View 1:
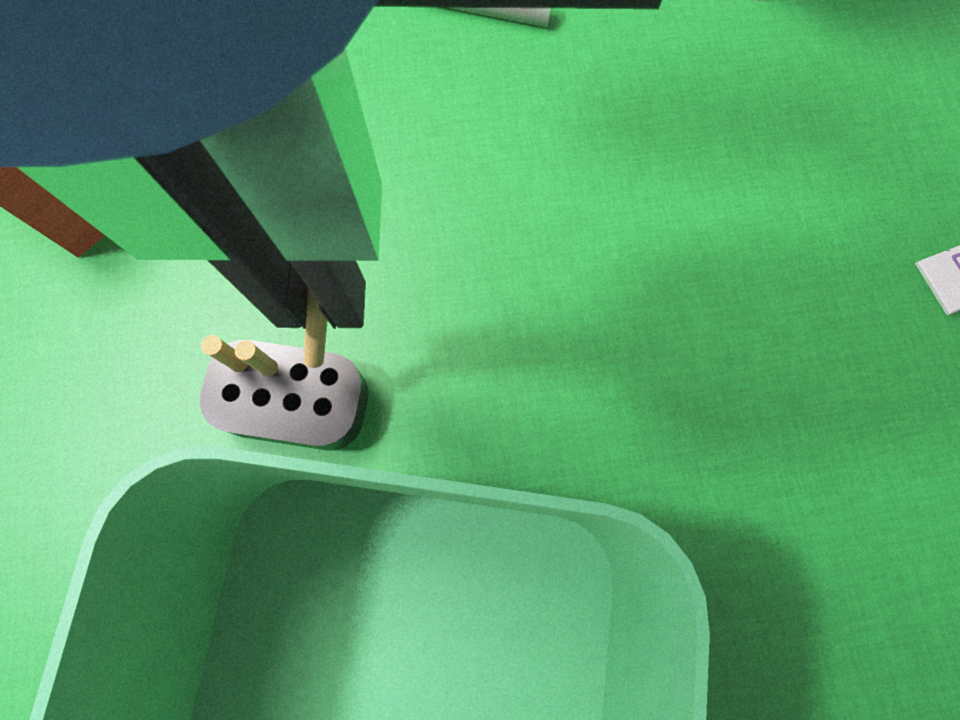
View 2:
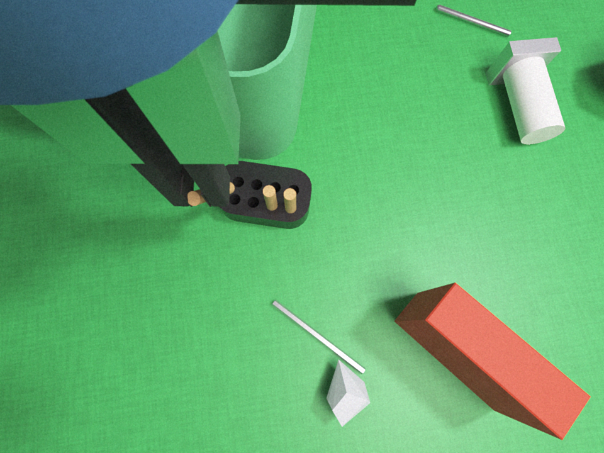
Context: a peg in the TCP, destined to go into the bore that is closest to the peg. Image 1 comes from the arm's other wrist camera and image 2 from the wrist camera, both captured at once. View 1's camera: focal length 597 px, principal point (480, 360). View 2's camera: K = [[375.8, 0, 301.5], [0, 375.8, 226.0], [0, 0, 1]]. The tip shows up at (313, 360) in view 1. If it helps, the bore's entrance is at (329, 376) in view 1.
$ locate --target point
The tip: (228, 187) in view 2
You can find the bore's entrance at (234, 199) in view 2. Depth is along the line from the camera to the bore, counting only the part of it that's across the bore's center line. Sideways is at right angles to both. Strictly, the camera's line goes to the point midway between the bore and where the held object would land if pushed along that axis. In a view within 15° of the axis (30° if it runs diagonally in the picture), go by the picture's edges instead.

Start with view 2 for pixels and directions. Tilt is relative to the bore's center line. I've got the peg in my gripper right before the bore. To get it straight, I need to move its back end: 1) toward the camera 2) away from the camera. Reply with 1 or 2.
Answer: 2
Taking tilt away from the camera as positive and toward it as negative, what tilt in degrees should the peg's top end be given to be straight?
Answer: +19°
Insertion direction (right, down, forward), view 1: [-0.01, 0.25, 0.97]
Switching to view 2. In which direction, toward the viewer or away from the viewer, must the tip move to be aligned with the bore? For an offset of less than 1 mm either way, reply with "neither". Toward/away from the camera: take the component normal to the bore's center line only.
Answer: neither
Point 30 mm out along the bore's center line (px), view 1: (304, 352)
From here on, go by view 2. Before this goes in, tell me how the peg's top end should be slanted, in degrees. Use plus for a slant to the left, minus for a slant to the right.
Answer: -25°
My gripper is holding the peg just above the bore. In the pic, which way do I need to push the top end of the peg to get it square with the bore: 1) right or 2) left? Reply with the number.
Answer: 1
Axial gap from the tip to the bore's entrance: 19.1 mm
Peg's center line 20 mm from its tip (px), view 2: (210, 193)
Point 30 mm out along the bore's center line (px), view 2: (224, 178)
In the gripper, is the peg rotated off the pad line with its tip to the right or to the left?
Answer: Right
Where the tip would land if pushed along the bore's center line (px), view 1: (328, 375)
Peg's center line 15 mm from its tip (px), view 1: (316, 325)
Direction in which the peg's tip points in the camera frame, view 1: [-0.25, 0.66, 0.71]
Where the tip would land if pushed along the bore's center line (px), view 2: (235, 200)
